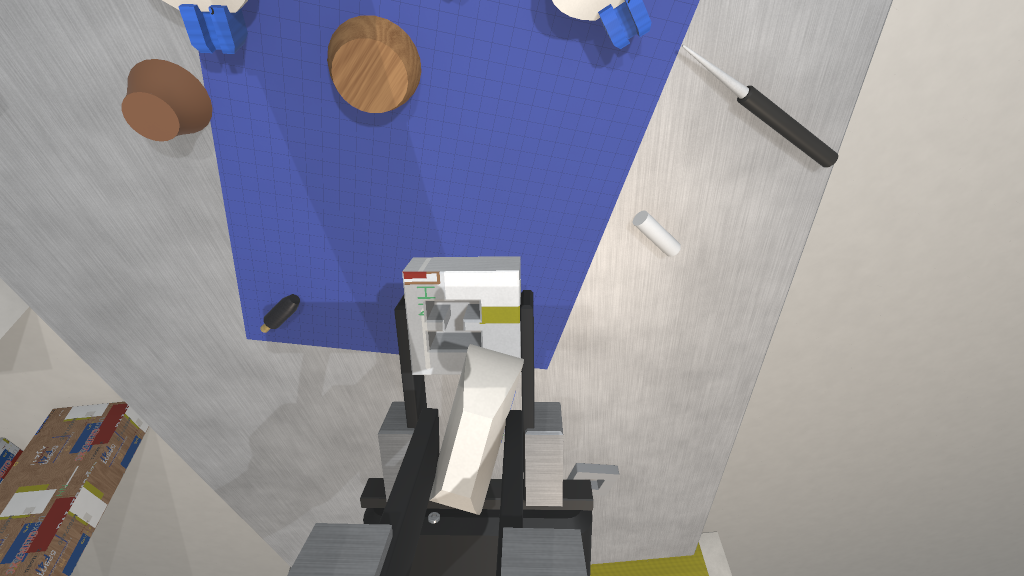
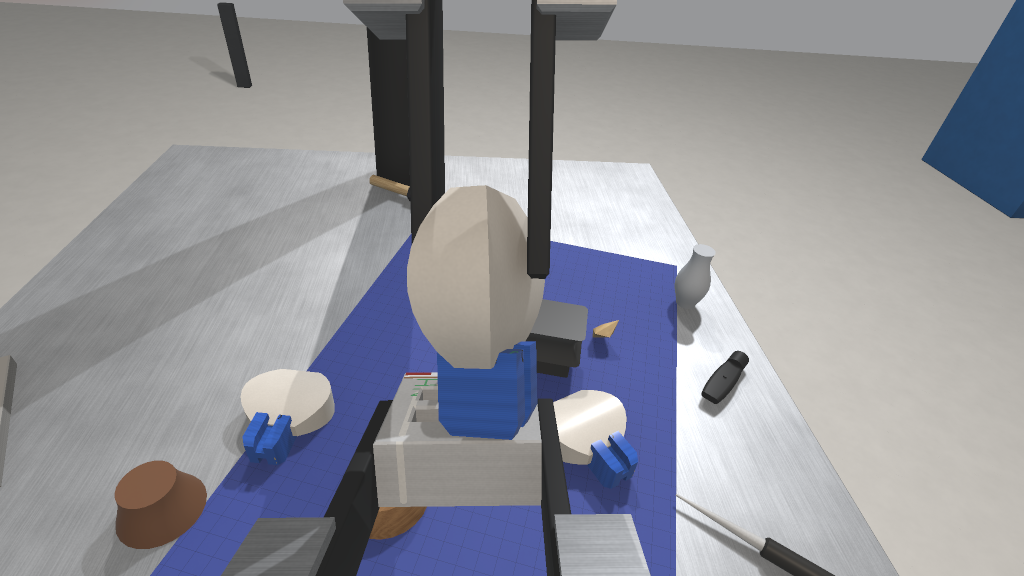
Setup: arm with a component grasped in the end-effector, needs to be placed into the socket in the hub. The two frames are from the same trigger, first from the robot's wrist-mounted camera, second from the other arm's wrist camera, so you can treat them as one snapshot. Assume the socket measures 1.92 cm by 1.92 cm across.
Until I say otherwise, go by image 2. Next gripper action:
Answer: Tilt the component's back end 14° closer to the camera, pivoting on its tip. Turn it 16° counterclockwise, as seen from its back end. Move the component 10 mm left and 25 mm farther from the camera. Then push it straight in.

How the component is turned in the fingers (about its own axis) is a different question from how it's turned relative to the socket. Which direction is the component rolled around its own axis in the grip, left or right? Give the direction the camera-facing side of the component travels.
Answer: Left

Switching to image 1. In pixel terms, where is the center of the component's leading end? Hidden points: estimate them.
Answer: x=487, y=392

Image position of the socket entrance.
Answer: x=453, y=326

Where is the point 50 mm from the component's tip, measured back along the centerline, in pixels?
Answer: x=468, y=448

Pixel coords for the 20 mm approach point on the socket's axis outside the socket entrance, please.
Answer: x=444, y=351

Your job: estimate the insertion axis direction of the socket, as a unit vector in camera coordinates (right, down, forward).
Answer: [0.04, -0.34, 0.94]

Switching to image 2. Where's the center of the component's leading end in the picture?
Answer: x=490, y=428

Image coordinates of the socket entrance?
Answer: x=451, y=402

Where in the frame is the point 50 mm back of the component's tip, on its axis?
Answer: x=485, y=211

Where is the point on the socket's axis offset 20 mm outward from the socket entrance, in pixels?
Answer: x=448, y=334

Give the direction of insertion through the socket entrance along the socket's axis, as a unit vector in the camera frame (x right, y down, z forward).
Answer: [0.01, 0.96, 0.27]

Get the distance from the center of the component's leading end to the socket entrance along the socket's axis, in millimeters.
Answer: 6 mm

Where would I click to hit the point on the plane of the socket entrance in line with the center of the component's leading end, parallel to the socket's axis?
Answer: x=491, y=450

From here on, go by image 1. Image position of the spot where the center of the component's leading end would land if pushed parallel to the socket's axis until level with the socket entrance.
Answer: x=489, y=384
